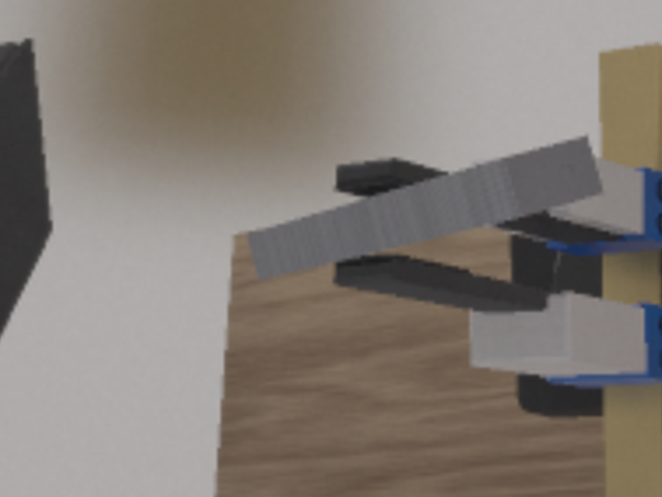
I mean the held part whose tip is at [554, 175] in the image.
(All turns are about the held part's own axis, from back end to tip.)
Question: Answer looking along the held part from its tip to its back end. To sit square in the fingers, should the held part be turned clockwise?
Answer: yes
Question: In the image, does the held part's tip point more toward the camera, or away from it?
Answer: toward
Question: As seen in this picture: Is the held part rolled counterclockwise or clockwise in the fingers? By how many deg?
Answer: 19° counterclockwise
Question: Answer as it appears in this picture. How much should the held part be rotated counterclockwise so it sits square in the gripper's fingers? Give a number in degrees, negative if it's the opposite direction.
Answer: -19
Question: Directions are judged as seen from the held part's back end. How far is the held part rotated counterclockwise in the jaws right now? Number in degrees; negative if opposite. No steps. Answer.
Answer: -19
